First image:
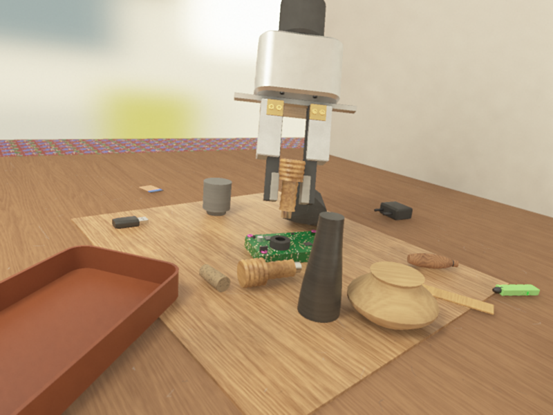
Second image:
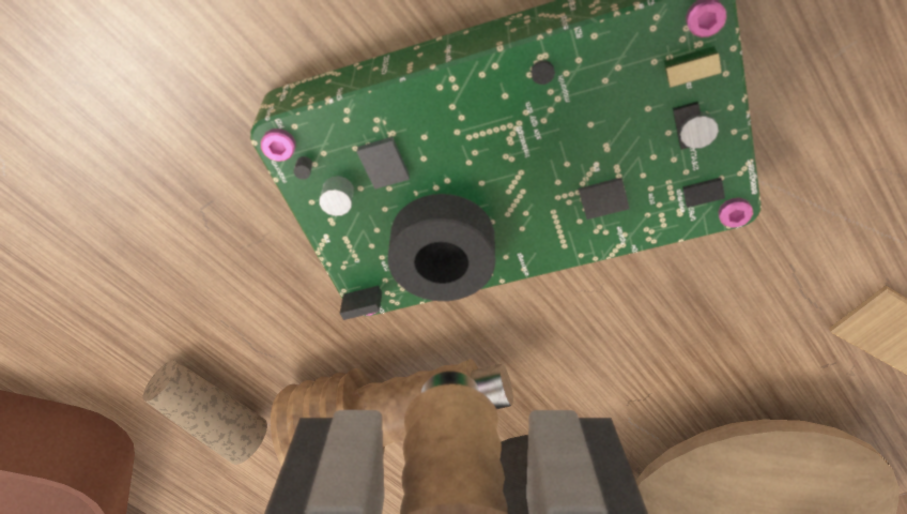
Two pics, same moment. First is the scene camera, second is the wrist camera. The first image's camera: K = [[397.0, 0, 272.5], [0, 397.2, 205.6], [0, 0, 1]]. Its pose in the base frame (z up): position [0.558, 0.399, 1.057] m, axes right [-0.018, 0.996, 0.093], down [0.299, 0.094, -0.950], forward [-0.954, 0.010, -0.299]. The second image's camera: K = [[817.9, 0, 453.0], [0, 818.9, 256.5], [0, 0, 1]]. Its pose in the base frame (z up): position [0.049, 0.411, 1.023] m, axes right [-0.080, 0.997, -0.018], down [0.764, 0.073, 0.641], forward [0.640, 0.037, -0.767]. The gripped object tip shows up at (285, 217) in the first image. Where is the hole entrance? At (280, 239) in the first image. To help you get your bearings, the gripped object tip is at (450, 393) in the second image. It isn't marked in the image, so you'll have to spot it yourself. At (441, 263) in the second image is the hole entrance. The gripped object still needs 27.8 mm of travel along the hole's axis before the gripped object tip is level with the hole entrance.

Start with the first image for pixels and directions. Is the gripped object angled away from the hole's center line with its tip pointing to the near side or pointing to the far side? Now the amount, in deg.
10° to the near side
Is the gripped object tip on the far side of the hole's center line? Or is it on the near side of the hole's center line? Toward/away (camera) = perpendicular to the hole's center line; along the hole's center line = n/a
near side
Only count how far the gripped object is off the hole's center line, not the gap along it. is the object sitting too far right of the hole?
yes
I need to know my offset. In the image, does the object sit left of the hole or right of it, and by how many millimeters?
Right of it, 3.4 mm
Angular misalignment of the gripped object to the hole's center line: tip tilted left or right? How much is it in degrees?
1° left
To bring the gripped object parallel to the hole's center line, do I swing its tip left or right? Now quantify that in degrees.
1° right
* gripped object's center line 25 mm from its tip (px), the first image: (288, 193)
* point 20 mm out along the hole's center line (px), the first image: (282, 221)
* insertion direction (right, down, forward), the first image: [-0.09, 0.95, 0.30]
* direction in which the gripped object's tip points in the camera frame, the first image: [-0.12, 0.98, 0.13]
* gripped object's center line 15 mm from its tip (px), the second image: (452, 450)
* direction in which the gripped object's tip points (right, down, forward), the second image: [-0.02, -0.50, 0.86]
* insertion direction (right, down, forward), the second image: [0.02, -0.64, 0.77]
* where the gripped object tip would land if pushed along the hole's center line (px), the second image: (453, 292)
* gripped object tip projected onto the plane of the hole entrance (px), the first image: (283, 242)
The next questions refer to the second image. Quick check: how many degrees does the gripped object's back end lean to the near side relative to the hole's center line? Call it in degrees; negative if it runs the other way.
10
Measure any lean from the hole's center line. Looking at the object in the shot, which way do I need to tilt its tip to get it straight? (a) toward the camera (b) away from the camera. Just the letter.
a
